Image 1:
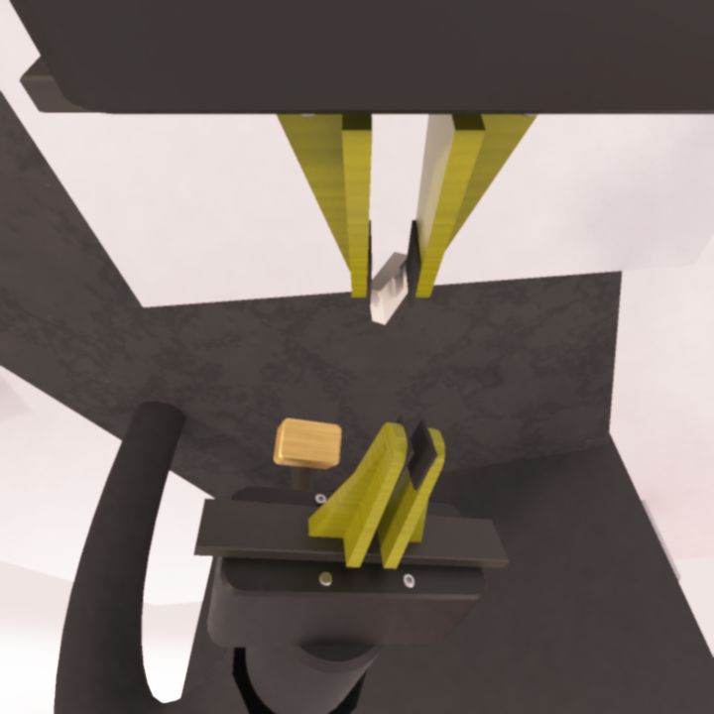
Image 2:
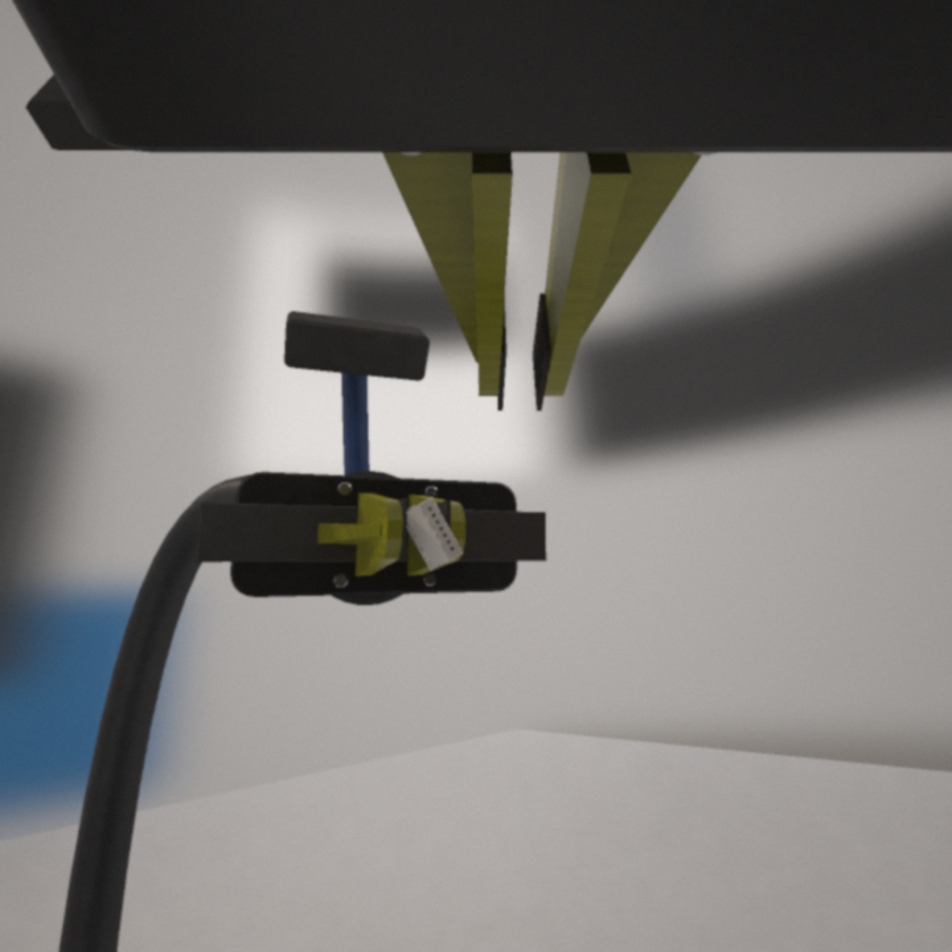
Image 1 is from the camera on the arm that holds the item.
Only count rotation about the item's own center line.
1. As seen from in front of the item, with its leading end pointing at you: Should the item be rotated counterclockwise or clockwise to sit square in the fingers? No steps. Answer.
clockwise
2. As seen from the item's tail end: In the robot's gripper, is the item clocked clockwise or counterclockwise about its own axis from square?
clockwise
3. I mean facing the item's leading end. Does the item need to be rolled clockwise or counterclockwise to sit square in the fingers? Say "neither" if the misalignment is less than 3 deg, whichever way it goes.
clockwise
